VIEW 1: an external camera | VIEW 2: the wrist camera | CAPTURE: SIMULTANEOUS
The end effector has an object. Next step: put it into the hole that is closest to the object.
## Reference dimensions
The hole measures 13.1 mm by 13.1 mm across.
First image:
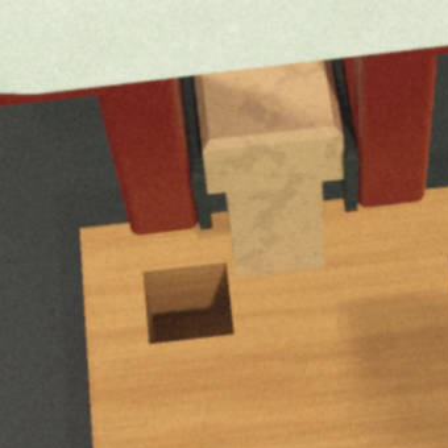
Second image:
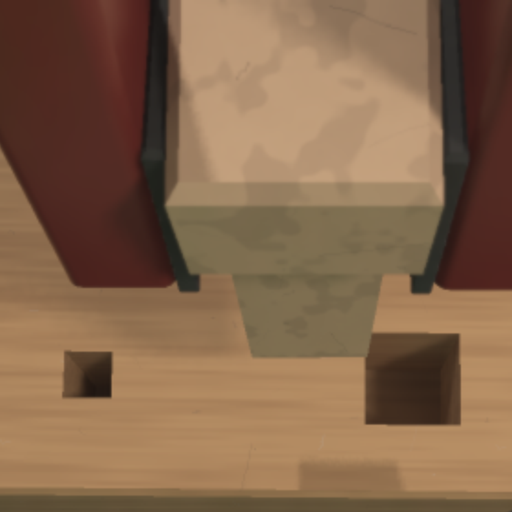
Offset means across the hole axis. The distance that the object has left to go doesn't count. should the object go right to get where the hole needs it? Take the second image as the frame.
yes
